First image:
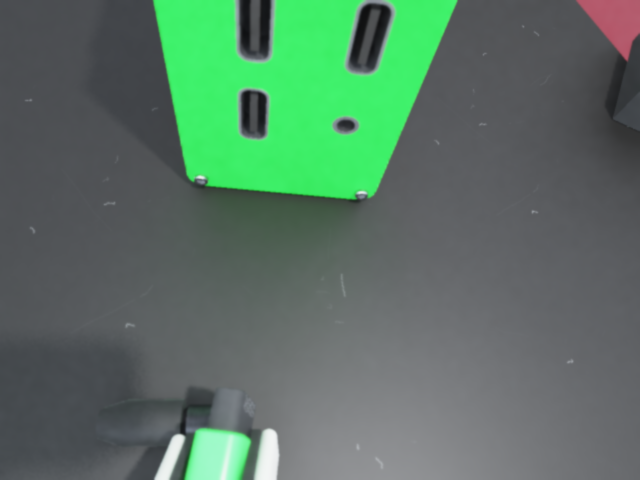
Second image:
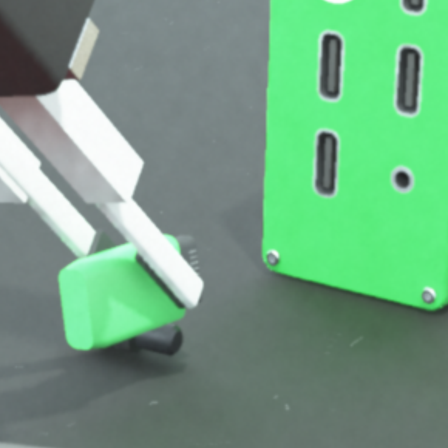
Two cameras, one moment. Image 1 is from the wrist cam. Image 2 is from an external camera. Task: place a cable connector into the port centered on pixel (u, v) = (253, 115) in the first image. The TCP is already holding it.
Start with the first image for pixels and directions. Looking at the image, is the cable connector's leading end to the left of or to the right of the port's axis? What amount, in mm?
right, 3.9 mm

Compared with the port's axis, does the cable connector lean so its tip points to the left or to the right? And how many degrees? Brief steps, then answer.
Tip at x=237, y=396
10 mm back along its center line: x=229, y=437
If it were straight, that would be at x=233, y=437
The difference has a component of 4.0 px to the left
At about 3.99 px/mm, that's 4.0 / 3.99 = 1.0 mm
Its tail end leans asin(1.0 / 10) = 6° that way, so its tip points to the right
=> right, 6°

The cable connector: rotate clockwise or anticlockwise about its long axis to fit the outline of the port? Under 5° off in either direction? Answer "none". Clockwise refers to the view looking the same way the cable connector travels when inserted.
clockwise

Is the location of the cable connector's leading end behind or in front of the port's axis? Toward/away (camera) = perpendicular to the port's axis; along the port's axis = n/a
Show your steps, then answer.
The first image: tip at x=237, y=396, port at x=253, y=115
The second image: tip at x=190, y=269, port at x=326, y=163
Let g be the gap along the axis, d the offset away from the first image's camera, and s the offset to the right in the first image
s ≈ 3.9 mm
In the first image it looks 71.9 mm out along the axis: 0.75 g + 0.66 d - 0.01 s = 71.9
In the second image it looks 14.3 mm across the axis (down is positive): 0.85 d + 0.53 s = 14.3
Solving: g = 83.3 mm, d = 14.4 mm
=> behind

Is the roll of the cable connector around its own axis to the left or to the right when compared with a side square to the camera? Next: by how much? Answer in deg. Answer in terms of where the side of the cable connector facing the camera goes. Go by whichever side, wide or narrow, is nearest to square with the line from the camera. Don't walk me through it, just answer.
left, 13°
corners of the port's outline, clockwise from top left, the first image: x=240, y=88, x=267, y=91, x=265, y=139, x=241, y=136
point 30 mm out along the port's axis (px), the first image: x=244, y=195
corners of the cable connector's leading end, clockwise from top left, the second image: x=177, y=234, x=195, y=236, x=203, y=304, x=184, y=302
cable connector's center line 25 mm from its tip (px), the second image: x=135, y=288
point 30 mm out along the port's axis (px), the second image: x=278, y=183
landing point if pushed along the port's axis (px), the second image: x=332, y=206
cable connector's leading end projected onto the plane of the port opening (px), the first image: x=262, y=145
